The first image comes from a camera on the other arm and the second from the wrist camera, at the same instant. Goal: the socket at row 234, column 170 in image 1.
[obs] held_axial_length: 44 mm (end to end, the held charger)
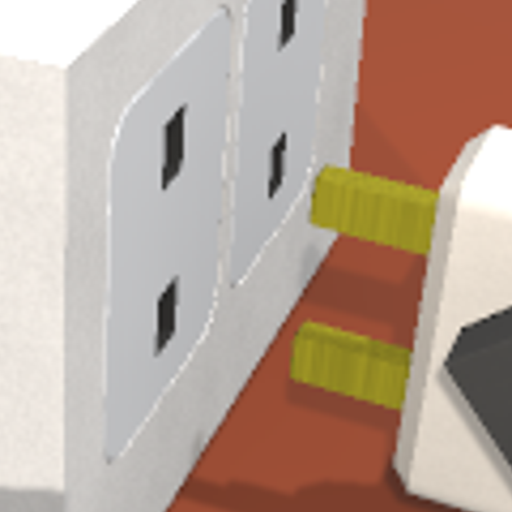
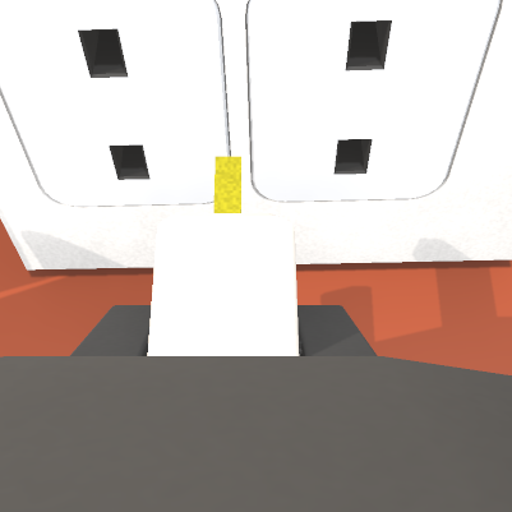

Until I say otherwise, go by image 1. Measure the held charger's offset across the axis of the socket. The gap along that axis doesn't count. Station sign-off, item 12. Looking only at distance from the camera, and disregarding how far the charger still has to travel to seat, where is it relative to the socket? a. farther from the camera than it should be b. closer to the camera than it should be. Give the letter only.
a
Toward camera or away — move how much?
21.8 mm toward the camera.
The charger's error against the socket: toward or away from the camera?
Away
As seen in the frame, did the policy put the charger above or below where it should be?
Below
